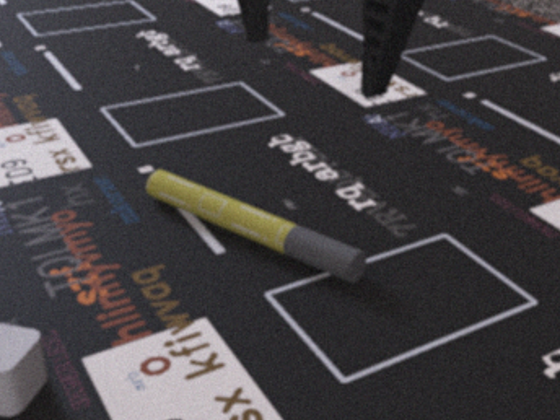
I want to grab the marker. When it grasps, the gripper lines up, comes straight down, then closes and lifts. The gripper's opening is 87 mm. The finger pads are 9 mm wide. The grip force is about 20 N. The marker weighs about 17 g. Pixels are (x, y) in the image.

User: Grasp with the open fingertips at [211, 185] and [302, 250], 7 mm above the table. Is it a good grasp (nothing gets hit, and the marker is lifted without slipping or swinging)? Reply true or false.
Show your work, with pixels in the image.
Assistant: Way in: a finger hits the marker at [317, 237].
Answer: false
